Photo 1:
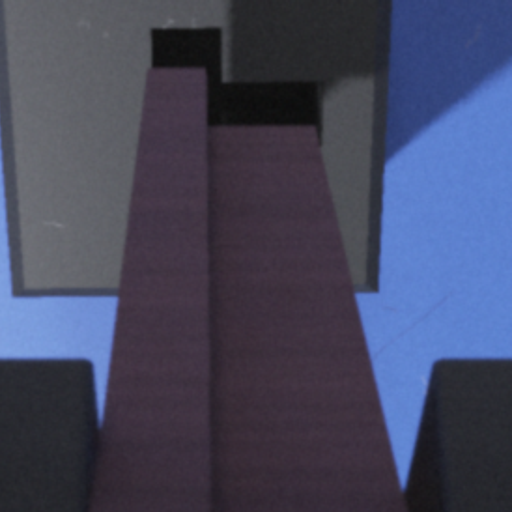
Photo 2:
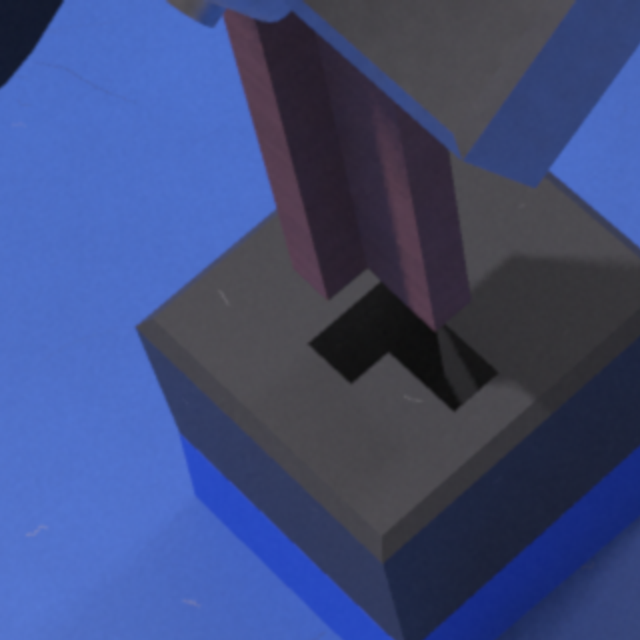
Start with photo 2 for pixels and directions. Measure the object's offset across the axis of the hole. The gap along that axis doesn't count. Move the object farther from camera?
No
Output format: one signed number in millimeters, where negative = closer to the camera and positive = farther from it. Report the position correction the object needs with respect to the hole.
-0.7
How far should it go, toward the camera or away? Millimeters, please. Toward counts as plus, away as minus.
+0.7 mm
